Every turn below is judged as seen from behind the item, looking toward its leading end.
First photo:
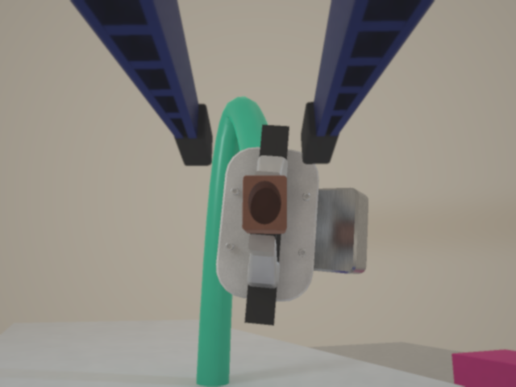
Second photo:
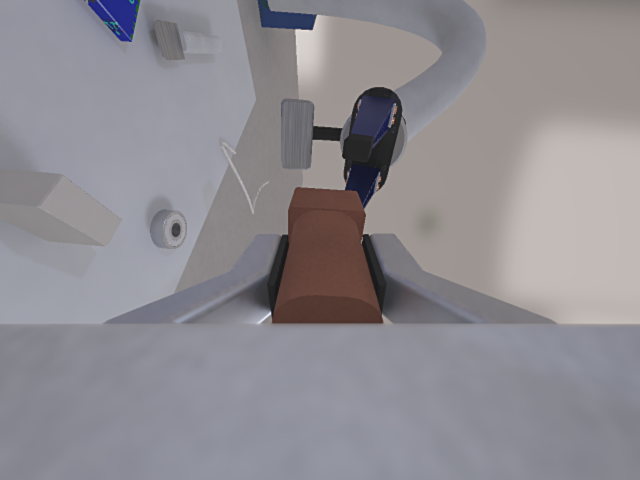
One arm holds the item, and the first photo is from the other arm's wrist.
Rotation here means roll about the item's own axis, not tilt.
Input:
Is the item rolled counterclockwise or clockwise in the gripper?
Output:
clockwise

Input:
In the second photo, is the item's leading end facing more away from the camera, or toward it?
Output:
away

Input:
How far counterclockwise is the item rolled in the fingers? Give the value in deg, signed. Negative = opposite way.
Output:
-4
